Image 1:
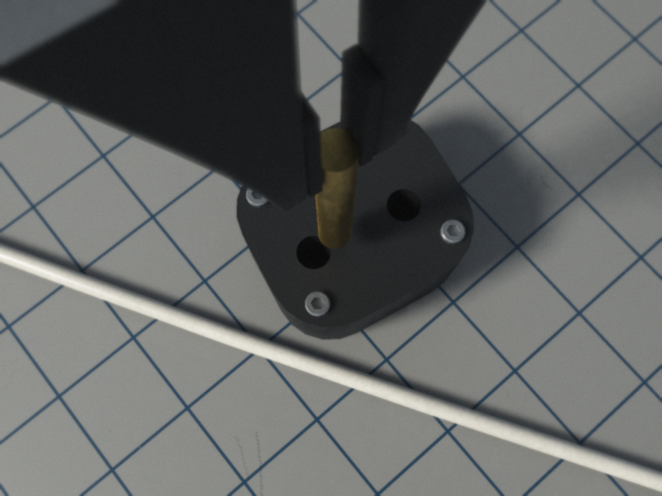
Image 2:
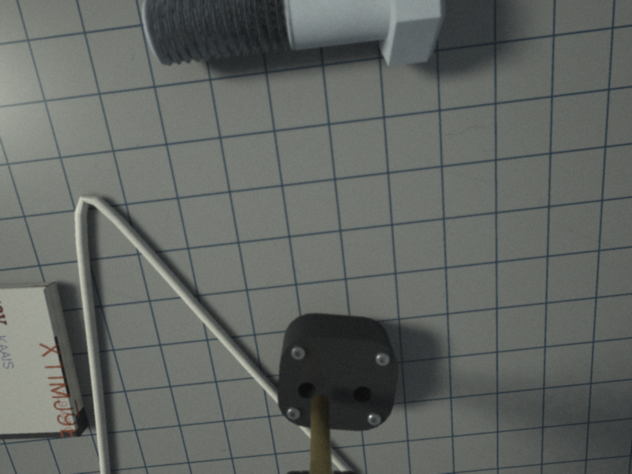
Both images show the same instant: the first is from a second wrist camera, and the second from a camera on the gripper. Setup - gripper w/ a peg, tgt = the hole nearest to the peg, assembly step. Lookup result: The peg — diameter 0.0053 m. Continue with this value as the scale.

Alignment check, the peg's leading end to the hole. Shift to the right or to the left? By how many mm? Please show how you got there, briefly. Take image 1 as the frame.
Tip at [334, 233], hole at [313, 252]
Gap along the axis ≈ 5.0 mm
Pushed straight in, it lands at [334, 241]
Its miss has a component of 21.1 px to the right
Scale that way ≈ 6.02 px/mm
Offset = 21.1 / 6.02 = 3.5 mm
Answer: 3.5 mm left
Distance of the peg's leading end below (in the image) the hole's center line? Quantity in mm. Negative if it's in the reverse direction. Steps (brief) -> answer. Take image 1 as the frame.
Tip at [334, 233], hole at [313, 252]
Gap along the axis ≈ 5.0 mm
Pushed straight in, it lands at [334, 241]
Its miss has a component of 11.1 px toward the top of the picture
Scale that way ≈ 5.81 px/mm
Offset = 11.1 / 5.81 = 1.9 mm
Answer: -1.9
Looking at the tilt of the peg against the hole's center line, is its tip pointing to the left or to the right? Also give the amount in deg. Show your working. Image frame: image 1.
Tip at [334, 233]
30 mm back along its center line: [335, 162]
If it were straight, that would be at [335, 162]
The difference has a component of 0.0 px to the right
At about 8.52 px/mm, that's 0.0 / 8.52 = 0.0 mm
Its tail end leans asin(0.0 / 30) = 0° that way
Answer: 0 degrees
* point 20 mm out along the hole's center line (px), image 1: [309, 216]
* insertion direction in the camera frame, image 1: [0.00, 0.25, 0.97]
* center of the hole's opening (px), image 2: [307, 390]
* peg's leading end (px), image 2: [320, 402]
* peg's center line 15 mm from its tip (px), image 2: [320, 439]
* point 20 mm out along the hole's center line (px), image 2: [305, 438]
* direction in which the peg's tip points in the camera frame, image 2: [0.00, -0.25, 0.97]
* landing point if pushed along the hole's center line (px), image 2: [319, 391]
